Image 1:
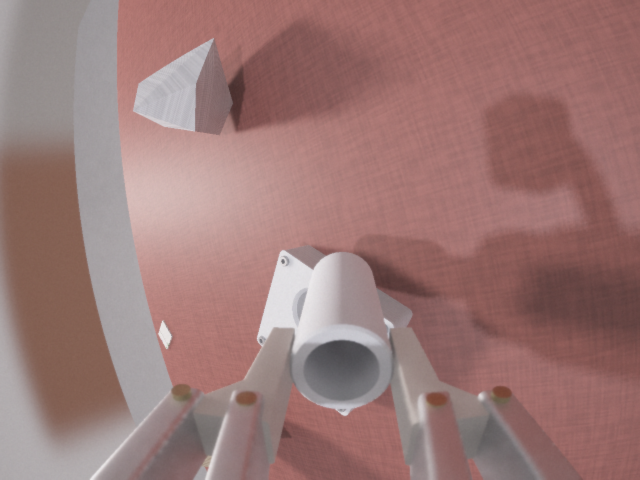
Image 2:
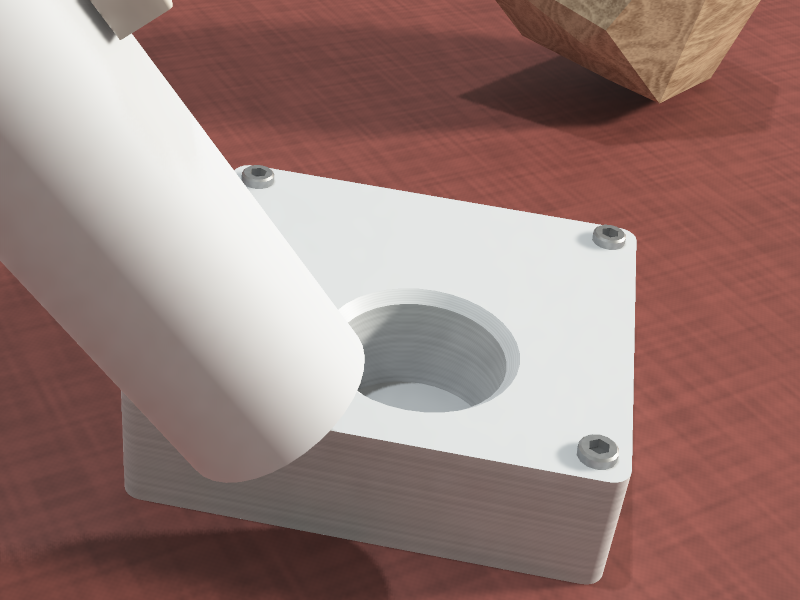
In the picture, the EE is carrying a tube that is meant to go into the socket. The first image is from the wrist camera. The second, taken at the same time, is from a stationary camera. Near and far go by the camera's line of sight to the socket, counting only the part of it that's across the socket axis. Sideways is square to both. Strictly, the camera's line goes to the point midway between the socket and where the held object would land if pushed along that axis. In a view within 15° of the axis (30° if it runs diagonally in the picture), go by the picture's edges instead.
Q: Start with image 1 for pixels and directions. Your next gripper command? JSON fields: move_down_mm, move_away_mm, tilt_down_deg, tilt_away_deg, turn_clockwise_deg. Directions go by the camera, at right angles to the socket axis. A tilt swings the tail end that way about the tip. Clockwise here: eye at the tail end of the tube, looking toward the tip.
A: {"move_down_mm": 9.9, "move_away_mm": 40.4, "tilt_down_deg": -20, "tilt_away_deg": 28, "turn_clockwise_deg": 0}
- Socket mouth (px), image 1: x=314, y=315
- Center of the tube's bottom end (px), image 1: x=342, y=282
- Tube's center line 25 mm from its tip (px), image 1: x=342, y=304
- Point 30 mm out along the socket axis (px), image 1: x=277, y=332
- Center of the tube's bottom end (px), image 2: x=274, y=398
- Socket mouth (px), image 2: x=421, y=346
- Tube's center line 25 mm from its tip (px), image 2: x=170, y=274
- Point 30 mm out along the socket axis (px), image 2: x=442, y=195
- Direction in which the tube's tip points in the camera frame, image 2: [0.48, 0.68, 0.56]
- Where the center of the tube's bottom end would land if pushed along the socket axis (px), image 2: x=269, y=480
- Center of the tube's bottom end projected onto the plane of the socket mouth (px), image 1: x=360, y=275
